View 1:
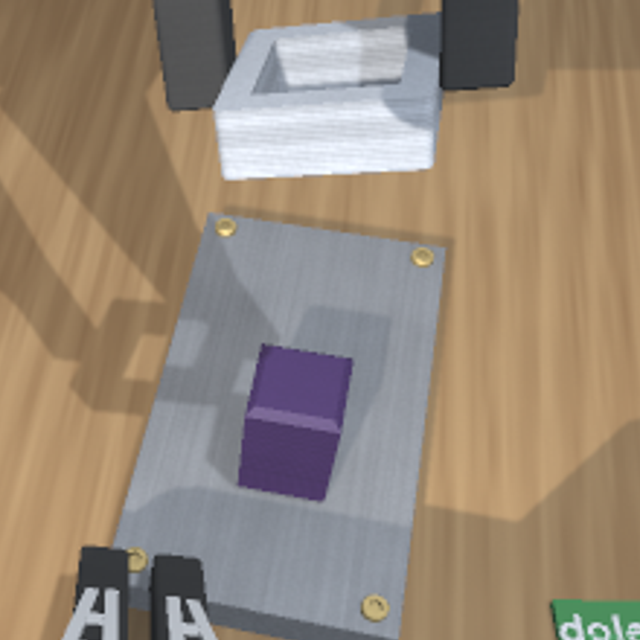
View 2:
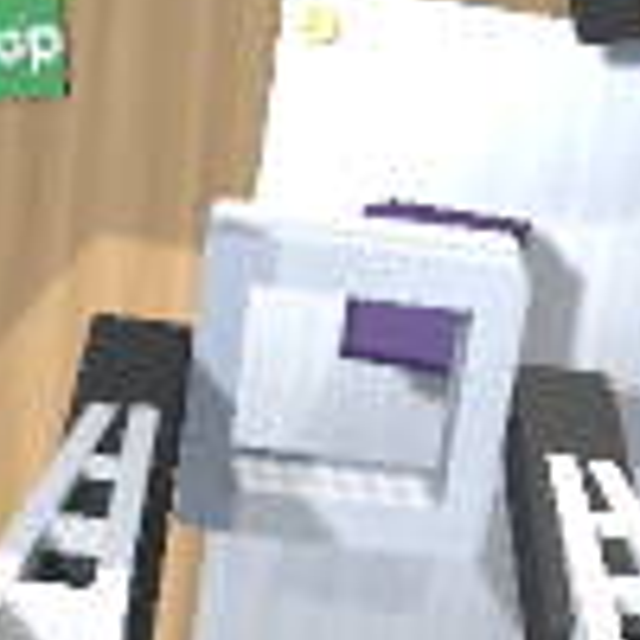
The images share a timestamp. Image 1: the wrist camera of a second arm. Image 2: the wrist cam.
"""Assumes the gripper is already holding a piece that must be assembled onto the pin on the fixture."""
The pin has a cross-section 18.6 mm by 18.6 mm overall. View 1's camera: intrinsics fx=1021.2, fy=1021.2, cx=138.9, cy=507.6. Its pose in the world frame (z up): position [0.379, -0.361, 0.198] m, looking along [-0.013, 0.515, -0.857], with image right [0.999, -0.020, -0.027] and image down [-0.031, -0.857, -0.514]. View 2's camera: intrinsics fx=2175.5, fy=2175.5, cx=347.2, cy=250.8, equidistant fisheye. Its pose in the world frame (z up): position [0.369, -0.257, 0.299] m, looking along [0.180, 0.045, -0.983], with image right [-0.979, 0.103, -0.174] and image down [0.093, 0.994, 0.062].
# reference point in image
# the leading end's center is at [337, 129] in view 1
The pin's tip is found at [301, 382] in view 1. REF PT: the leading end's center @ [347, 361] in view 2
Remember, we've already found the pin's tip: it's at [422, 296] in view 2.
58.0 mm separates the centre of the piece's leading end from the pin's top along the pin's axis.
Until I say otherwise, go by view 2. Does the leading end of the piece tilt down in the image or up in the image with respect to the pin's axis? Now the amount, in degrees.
15° up
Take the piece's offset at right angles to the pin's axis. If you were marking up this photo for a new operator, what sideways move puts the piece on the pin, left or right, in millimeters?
Left, 1 mm
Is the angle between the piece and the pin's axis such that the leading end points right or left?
Left
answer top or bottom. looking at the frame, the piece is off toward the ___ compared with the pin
bottom
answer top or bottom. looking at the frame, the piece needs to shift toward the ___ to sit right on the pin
top
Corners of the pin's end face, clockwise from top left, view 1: [268, 345], [345, 358], [334, 420], [255, 406]
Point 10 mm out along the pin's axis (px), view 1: [306, 348]
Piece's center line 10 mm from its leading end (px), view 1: [333, 60]
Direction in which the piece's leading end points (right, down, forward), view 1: [0.18, 0.72, 0.67]
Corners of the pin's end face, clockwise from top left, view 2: [369, 223], [494, 244], [474, 369], [351, 347]
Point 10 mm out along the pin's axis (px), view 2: [410, 303]
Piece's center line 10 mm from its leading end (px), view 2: [348, 401]
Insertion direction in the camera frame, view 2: [0.17, -0.06, 0.98]
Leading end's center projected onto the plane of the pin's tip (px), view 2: [431, 307]
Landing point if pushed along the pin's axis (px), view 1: [295, 376]
